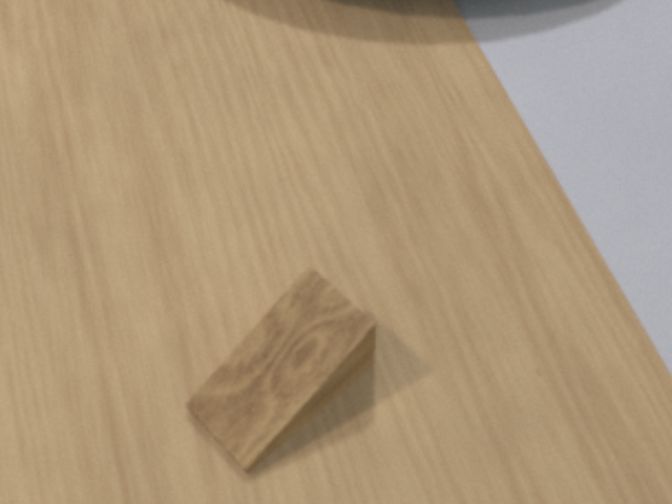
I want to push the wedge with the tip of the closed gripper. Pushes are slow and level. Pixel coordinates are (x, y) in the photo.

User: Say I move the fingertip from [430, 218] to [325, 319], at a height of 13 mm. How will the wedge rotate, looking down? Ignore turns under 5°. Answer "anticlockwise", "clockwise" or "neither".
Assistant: neither
